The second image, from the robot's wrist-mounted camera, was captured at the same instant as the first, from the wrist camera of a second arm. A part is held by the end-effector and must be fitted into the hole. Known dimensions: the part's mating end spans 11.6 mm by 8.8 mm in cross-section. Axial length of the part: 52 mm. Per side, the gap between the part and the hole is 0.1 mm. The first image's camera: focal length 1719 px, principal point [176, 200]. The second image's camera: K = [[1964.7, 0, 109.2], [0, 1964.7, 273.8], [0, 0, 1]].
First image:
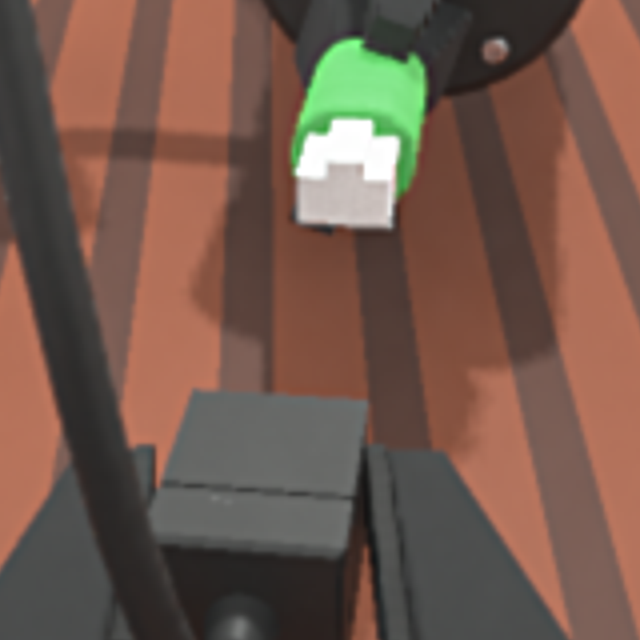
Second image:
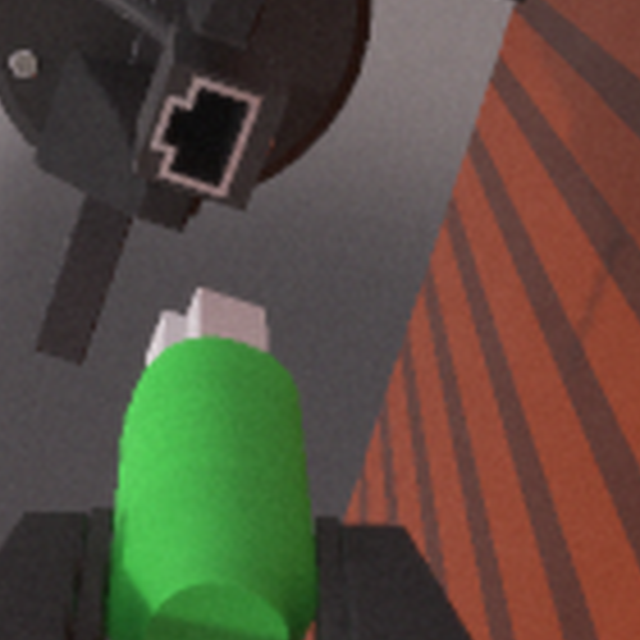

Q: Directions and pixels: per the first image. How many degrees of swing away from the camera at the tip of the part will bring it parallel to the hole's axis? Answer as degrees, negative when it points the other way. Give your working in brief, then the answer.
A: Tip at [343, 201]
50 mm back along its center line: [372, 78]
If it were straight, that would be at [372, 78]
The difference has a component of 0.0 px towards the camera
At about 6.29 px/mm, that's 0.0 / 6.29 = 0.0 mm
Its tail end leans asin(0.0 / 50) = 0° that way
Final answer: 0

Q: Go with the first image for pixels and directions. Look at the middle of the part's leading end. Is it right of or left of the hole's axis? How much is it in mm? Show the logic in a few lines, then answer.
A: Tip at [343, 201], hole at [279, 468]
Gap along the axis ≈ 65.1 mm
Pushed straight in, it lands at [279, 468]
Its miss has a component of 0.4 px left
Scale that way ≈ 11.1 px/mm
Offset = 0.4 / 11.1 = 0.0 mm
Final answer: 0.0 mm

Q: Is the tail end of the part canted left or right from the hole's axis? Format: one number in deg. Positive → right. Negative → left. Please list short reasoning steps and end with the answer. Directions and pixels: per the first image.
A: Tip at [343, 201]
50 mm back along its center line: [372, 78]
If it were straight, that would be at [372, 78]
The difference has a component of 0.1 px left
At about 6.63 px/mm, that's 0.1 / 6.63 = 0.0 mm
Its tail end leans asin(0.0 / 50) = 0° that way
Final answer: 0
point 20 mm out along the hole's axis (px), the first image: [303, 366]
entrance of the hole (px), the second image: [209, 137]
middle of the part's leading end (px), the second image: [210, 349]
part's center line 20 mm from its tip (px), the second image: [211, 446]
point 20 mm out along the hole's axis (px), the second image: [209, 191]
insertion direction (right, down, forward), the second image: [0.05, -0.37, 0.93]
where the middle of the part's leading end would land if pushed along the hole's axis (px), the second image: [209, 137]
